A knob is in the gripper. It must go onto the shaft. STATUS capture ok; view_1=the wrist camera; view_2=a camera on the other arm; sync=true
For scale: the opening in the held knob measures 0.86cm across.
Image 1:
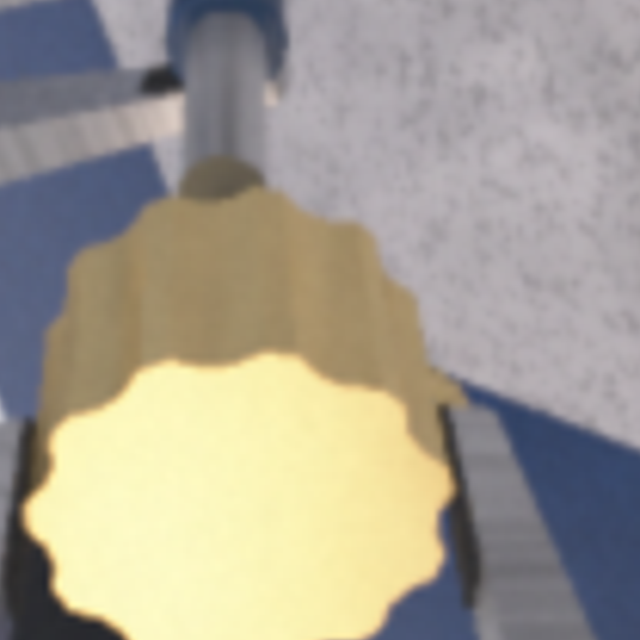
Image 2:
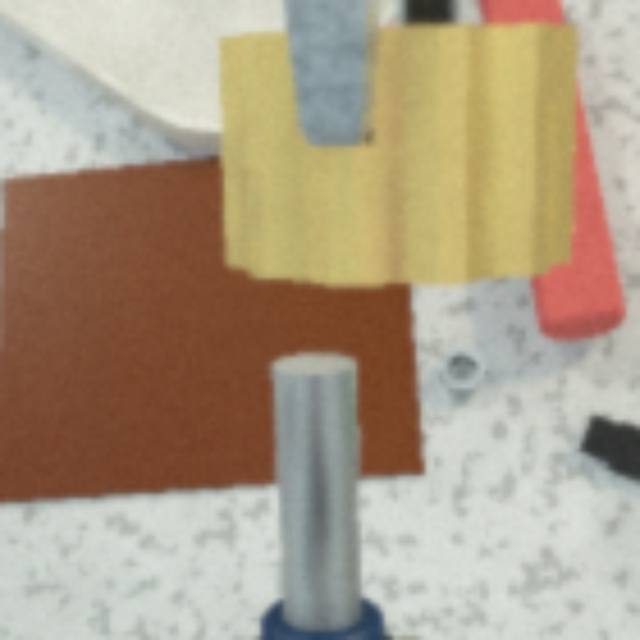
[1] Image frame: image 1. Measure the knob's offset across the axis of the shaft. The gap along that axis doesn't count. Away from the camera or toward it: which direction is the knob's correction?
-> Toward the camera.
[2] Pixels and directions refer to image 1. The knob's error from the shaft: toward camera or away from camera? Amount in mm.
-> Away from camera, 8.3 mm.
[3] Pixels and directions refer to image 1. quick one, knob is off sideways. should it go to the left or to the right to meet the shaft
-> to the left
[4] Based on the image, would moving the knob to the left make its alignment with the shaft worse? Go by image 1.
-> No
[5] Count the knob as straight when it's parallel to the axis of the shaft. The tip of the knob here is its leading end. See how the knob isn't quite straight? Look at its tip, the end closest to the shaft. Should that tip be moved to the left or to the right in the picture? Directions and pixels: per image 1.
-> Right
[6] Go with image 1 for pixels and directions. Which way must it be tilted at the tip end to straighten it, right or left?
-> right
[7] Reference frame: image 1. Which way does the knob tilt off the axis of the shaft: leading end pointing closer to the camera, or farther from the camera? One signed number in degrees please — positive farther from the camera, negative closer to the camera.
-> 0
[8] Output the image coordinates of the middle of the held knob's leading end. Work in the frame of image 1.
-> (234,342)
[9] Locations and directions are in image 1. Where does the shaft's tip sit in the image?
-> (223,194)
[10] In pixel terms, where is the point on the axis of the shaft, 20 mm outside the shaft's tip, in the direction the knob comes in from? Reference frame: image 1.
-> (220,336)
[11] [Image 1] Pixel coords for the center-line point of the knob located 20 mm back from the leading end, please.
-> (240,510)
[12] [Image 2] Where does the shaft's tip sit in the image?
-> (314,363)
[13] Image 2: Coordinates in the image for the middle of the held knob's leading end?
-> (396,258)
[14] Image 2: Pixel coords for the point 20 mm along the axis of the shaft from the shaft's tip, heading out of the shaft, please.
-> (307,161)
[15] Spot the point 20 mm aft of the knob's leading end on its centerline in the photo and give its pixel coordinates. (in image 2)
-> (395,43)
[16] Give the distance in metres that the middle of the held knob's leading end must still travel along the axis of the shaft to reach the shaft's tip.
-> 0.0106 m
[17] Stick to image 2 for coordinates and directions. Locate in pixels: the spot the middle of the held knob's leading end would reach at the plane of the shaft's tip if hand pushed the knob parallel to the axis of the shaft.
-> (398,365)
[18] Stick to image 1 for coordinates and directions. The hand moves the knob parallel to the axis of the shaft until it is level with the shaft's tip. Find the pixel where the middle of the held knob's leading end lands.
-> (234,268)
